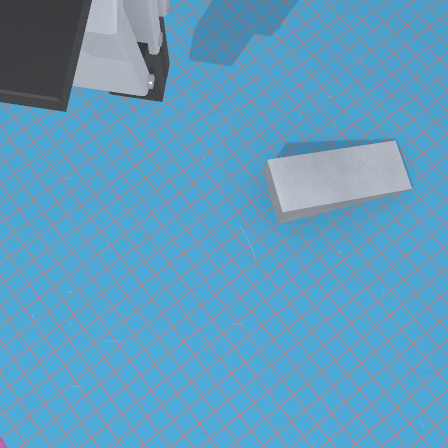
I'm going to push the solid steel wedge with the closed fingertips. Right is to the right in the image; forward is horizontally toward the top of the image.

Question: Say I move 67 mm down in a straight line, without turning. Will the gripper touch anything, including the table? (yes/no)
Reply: yes
